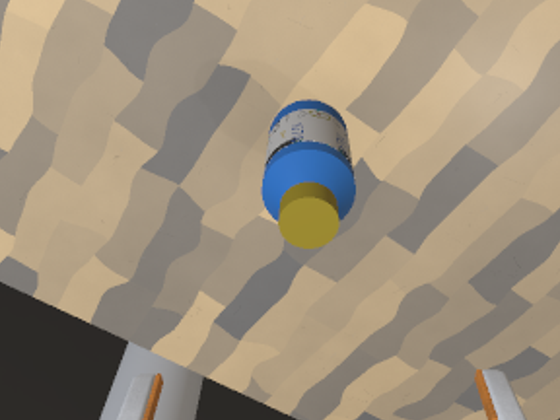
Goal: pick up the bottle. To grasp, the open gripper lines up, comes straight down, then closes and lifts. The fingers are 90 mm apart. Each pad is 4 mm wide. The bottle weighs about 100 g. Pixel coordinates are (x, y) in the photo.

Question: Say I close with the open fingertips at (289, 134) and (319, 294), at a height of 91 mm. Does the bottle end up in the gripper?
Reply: Yes
